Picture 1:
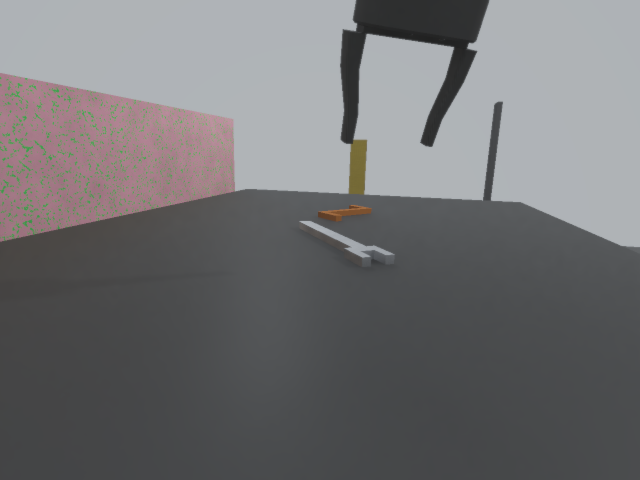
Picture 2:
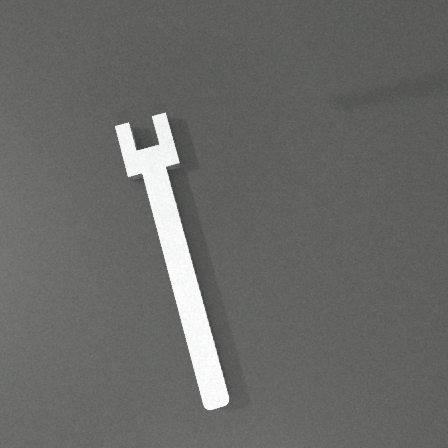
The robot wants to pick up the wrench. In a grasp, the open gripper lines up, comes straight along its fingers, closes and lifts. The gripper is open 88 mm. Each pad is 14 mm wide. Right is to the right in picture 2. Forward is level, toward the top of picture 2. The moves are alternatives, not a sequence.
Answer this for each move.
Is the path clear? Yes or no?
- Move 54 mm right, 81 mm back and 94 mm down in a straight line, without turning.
Yes
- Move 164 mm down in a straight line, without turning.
No
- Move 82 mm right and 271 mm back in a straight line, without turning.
Yes
